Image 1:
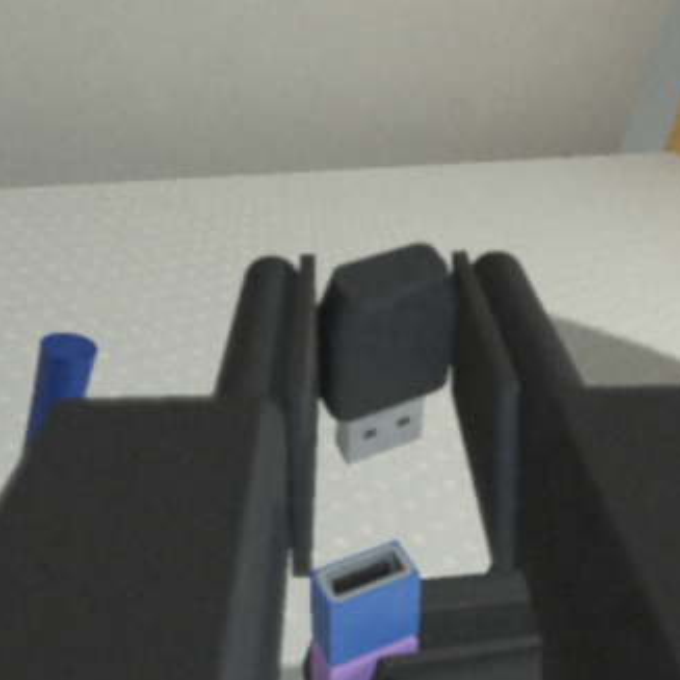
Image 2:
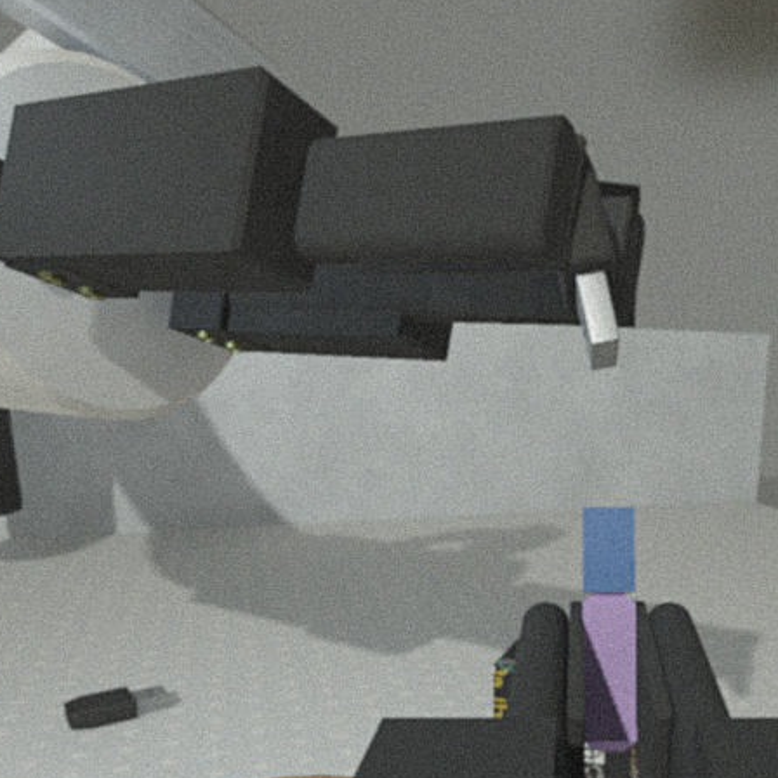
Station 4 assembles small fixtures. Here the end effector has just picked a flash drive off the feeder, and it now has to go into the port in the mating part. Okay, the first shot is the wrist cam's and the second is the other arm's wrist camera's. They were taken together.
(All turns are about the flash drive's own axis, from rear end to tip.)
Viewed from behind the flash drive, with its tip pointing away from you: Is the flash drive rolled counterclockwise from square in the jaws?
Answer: Yes
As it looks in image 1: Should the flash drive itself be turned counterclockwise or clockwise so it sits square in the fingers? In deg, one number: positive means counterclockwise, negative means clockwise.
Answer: -24
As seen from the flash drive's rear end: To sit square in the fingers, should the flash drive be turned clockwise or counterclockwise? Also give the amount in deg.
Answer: Clockwise, 24 deg
